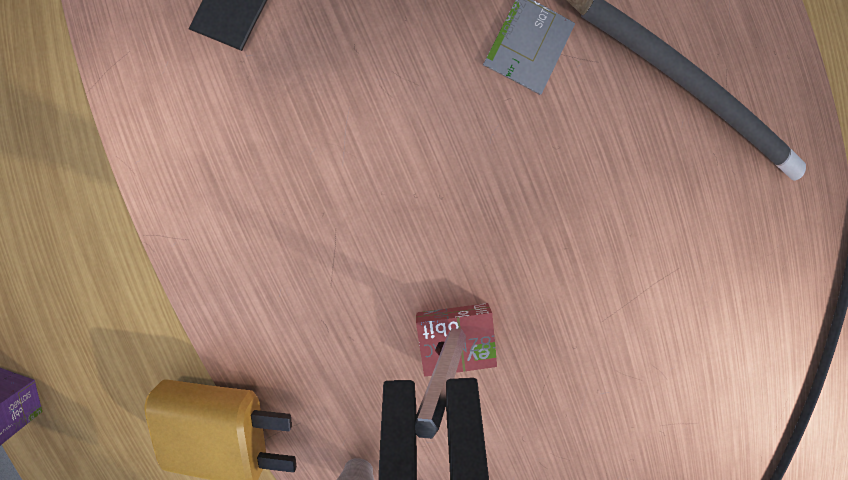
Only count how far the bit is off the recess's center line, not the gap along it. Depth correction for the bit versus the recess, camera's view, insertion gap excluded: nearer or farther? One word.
farther
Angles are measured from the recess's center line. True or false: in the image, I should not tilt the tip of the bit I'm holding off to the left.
False
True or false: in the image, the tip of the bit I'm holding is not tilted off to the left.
True
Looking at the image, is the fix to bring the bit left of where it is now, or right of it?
The fix is to bring it left.
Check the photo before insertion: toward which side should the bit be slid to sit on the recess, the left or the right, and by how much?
The left, 5 mm
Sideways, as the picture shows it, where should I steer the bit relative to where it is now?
Further left
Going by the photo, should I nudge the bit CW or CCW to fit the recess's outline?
Nudge it 6° CCW.
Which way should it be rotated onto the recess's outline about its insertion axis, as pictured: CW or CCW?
CCW
